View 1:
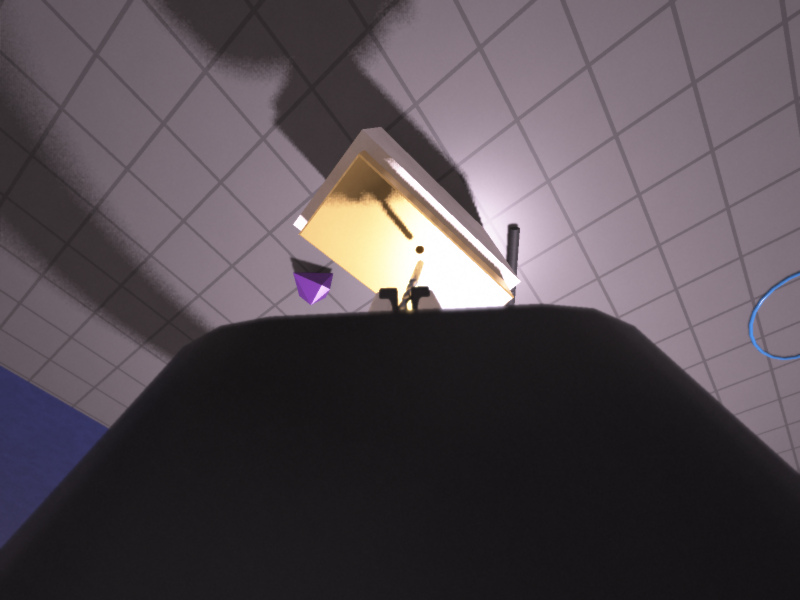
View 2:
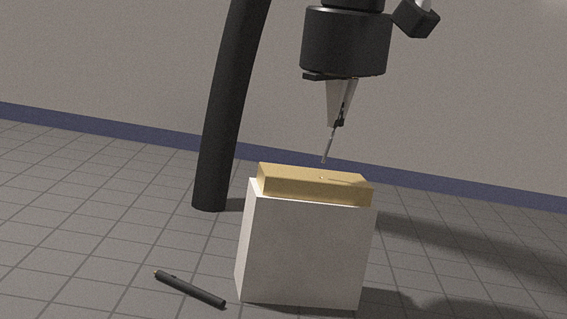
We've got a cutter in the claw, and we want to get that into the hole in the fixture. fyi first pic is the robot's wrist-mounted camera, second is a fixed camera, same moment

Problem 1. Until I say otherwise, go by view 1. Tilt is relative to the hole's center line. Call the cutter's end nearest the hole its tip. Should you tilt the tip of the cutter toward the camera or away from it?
toward
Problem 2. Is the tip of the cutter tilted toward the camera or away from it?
away
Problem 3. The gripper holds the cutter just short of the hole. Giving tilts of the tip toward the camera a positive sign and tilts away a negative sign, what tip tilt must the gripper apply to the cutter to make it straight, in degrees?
+6.0°
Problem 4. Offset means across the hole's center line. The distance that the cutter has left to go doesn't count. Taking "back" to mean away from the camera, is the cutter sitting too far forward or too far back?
too far back
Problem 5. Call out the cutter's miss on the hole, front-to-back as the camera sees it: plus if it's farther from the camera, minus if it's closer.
+1.0 mm
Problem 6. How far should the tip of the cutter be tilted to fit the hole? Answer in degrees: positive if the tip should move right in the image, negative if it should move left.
-7.7°
